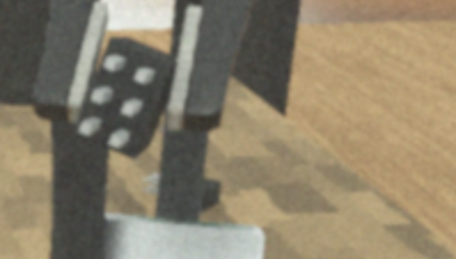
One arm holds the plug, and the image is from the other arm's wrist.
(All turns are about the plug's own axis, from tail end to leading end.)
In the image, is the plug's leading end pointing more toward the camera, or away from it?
Toward
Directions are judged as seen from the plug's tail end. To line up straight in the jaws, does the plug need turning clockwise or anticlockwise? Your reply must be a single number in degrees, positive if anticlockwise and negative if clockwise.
-18
